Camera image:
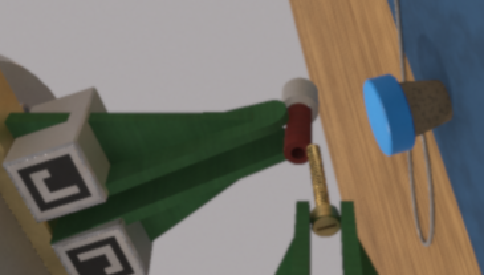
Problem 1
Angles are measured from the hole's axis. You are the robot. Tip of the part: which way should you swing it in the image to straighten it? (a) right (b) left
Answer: a
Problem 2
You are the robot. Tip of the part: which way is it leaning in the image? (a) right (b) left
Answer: b
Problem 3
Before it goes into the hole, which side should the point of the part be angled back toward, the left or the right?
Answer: It should be angled back toward the right.
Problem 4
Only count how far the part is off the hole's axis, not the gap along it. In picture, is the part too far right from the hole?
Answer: Yes
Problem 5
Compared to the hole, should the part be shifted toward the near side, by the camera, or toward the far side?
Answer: Toward the far side, 1.8 mm.
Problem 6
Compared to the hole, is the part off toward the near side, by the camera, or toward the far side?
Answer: Toward the near side, 1.8 mm.
